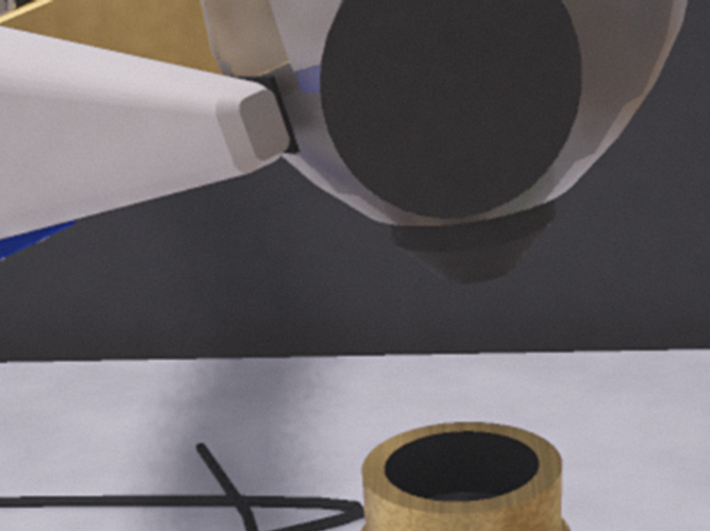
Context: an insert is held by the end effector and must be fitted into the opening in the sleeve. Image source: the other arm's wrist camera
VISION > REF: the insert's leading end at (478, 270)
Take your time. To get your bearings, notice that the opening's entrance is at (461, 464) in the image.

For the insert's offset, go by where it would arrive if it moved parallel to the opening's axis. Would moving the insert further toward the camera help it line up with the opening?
Yes

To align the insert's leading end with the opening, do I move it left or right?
left

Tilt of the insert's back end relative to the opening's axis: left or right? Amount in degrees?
left, 6°

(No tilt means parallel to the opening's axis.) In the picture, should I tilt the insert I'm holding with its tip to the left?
Yes

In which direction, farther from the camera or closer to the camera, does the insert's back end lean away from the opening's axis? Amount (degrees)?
0°

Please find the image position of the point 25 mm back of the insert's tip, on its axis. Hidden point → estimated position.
(451, 47)

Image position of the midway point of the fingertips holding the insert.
(487, 17)

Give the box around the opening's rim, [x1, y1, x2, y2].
[384, 430, 539, 502]

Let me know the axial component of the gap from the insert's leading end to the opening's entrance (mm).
25.0 mm

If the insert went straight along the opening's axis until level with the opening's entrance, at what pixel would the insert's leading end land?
(481, 457)

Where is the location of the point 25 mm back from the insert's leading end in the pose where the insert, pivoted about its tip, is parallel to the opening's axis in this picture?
(473, 45)

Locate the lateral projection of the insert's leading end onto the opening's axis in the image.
(455, 276)
